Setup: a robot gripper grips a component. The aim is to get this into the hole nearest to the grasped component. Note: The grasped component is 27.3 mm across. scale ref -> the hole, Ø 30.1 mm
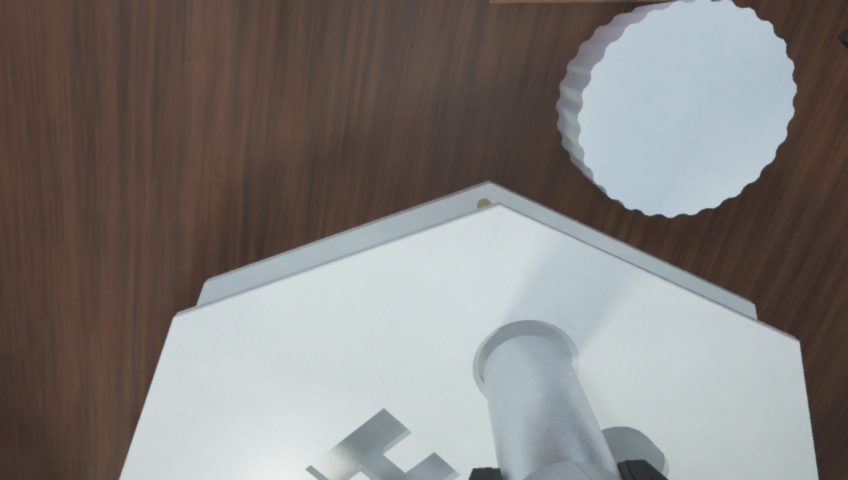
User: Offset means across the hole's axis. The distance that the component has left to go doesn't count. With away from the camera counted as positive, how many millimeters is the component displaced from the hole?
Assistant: -1.0 mm

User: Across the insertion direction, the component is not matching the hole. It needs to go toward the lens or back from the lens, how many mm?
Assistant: Back from the lens, 1.0 mm.

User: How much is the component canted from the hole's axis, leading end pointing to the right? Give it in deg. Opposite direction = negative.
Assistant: 0
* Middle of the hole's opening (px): [525, 367]
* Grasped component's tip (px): [527, 373]
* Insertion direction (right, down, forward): [0.01, -0.35, 0.94]
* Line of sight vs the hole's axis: 35°
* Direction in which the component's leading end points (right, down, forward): [0.01, -0.35, 0.94]
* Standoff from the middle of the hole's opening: 5.0 mm
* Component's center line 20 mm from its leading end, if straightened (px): [540, 416]
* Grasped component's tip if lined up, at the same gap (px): [528, 376]
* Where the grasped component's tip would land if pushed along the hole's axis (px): [524, 364]
